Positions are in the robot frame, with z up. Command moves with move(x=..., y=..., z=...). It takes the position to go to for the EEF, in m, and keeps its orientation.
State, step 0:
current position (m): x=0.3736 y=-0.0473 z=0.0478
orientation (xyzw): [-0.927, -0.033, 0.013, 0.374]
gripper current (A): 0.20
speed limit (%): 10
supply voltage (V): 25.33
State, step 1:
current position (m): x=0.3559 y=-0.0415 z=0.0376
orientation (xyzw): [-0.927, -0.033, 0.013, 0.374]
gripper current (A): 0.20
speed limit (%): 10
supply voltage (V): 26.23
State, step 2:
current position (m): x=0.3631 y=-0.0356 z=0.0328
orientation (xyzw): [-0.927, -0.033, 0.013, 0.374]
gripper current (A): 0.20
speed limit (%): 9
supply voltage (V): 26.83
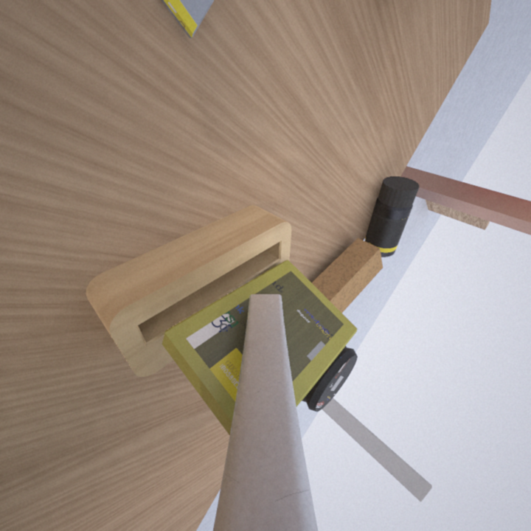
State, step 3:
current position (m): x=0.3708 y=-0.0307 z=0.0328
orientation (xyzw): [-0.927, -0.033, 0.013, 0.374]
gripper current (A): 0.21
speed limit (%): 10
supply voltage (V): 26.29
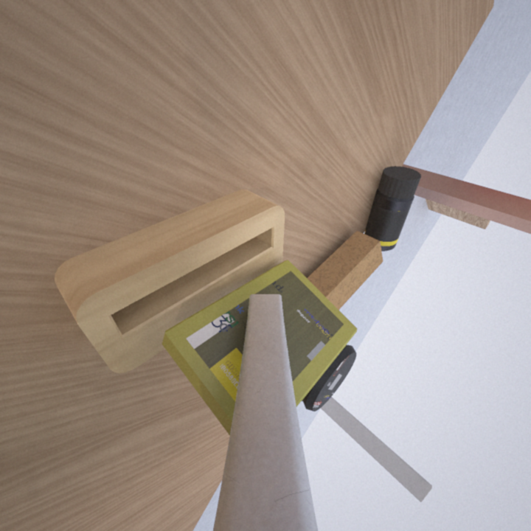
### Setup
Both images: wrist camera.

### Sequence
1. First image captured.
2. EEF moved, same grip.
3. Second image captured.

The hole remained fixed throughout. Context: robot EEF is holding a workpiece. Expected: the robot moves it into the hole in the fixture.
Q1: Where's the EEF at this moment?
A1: x=0.3708 y=-0.0307 z=0.0328
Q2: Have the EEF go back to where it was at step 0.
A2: move(x=0.3736, y=-0.0473, z=0.0478)
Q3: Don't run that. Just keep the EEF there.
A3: move(x=0.3708, y=-0.0307, z=0.0328)
